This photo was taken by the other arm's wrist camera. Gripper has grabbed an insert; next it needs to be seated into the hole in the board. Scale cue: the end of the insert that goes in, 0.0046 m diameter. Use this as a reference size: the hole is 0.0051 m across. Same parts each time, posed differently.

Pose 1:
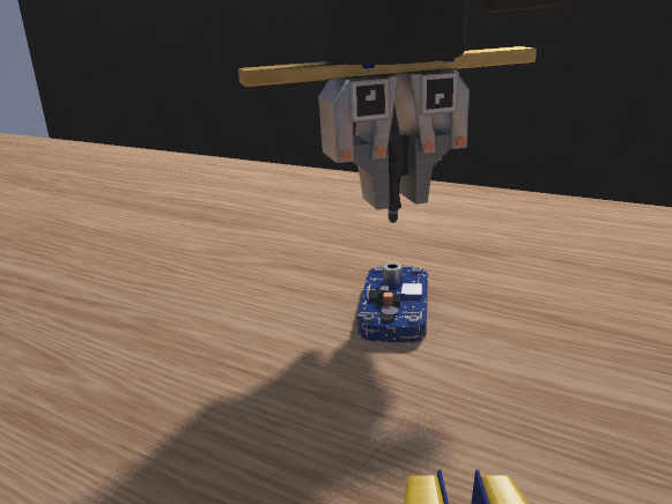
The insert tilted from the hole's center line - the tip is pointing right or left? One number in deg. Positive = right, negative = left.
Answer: -1

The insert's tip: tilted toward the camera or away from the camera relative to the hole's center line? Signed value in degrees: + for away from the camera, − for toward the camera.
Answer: +3

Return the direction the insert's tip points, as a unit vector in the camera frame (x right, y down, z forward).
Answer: [0.03, 0.91, 0.42]

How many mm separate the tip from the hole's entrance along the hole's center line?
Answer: 22 mm

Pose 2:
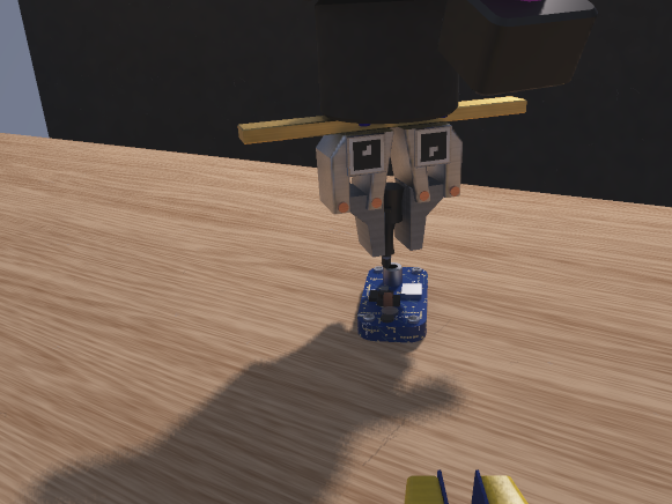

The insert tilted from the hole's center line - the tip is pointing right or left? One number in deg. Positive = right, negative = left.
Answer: -3

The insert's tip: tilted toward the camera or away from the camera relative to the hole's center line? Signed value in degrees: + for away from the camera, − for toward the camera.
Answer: -1

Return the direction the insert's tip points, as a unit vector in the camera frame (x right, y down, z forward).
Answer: [-0.01, 0.94, 0.35]

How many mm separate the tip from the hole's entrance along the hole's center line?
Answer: 0 mm

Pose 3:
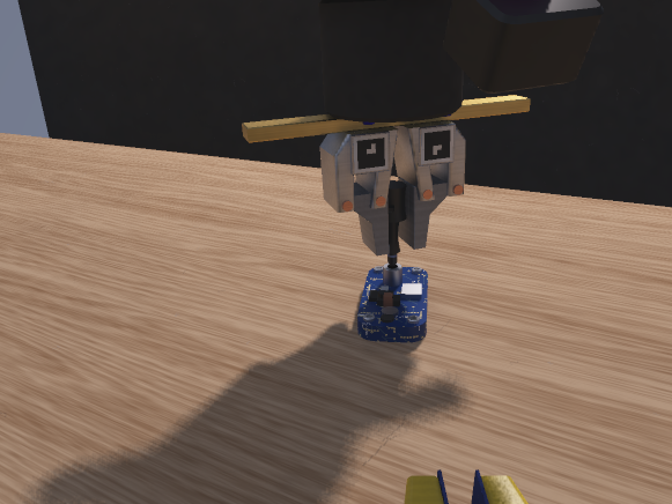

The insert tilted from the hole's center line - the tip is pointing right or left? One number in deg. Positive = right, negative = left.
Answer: 0

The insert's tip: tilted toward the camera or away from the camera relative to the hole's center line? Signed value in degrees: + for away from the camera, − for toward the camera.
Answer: 0

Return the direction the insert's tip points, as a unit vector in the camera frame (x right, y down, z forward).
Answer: [0.05, 0.93, 0.37]

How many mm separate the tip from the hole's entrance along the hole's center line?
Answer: 1 mm

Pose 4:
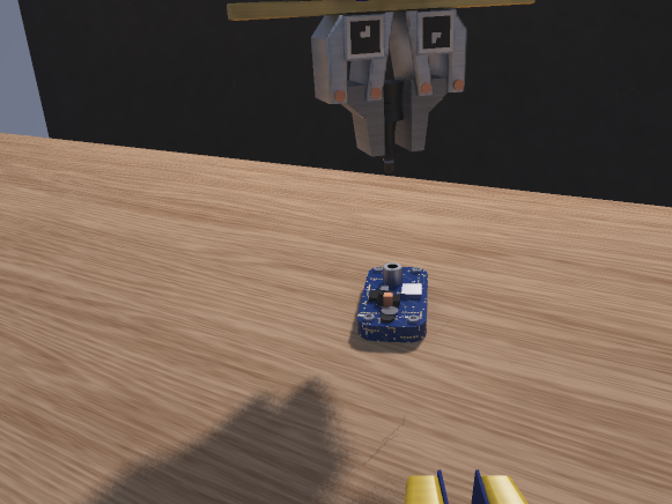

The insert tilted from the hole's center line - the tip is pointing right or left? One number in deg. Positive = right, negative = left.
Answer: 0

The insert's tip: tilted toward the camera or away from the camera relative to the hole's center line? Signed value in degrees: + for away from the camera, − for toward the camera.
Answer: 0

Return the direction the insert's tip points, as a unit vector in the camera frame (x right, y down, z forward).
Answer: [0.05, 0.93, 0.37]

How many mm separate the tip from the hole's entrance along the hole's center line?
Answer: 46 mm

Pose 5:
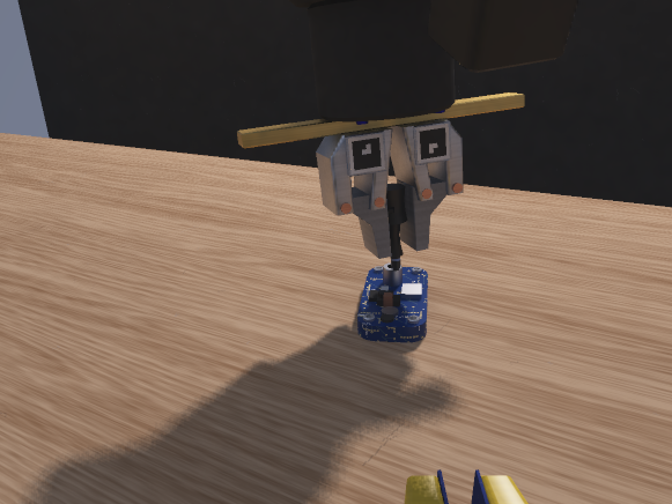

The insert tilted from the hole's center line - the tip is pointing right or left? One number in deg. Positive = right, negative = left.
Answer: +3

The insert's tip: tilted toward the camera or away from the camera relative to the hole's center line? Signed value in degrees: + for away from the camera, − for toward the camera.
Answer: -3

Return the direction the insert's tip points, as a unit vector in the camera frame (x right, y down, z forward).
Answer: [0.10, 0.94, 0.31]

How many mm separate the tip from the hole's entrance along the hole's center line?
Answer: 0 mm
